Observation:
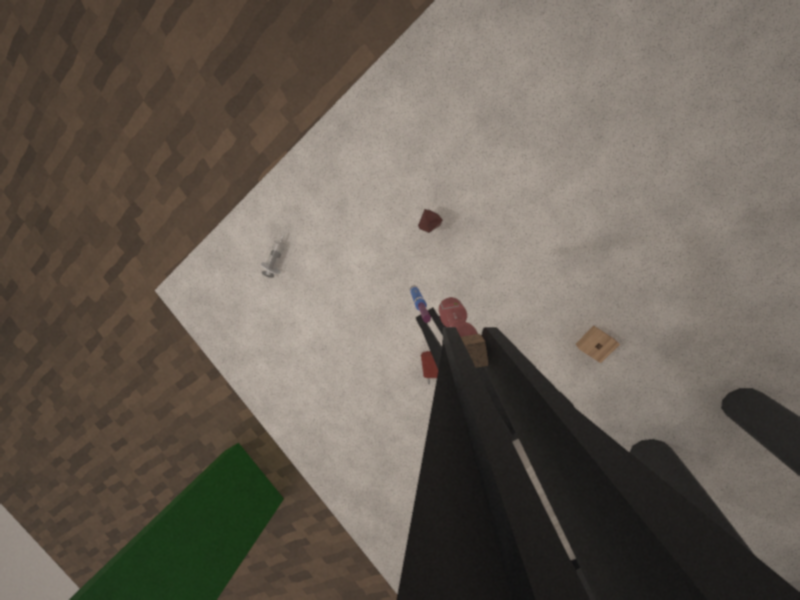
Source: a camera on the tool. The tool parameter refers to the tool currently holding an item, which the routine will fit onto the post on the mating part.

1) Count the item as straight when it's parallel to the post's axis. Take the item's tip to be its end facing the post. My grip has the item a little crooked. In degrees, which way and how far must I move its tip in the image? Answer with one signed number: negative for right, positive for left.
3°

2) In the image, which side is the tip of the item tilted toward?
Right

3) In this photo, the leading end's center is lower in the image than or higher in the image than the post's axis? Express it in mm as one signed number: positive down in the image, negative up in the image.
-7.9

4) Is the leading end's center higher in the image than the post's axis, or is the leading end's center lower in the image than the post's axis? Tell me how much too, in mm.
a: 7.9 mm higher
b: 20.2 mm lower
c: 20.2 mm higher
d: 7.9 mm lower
a

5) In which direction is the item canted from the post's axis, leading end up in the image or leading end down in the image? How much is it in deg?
Up, 4°

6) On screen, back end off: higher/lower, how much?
Lower, 4°

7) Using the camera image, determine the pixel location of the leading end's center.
(450, 309)

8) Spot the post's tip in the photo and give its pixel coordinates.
(427, 318)

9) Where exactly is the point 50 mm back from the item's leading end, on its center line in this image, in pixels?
(463, 336)

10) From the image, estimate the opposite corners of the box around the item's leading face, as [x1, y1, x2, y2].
[438, 297, 463, 320]

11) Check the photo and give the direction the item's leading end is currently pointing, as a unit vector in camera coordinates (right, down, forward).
[0.03, -0.23, 0.97]

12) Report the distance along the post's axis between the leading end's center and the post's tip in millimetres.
Unclear when looking along the axis: about 0 to 20 mm. A look from the side would settle it.

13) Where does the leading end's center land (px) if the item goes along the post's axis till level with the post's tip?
(448, 307)
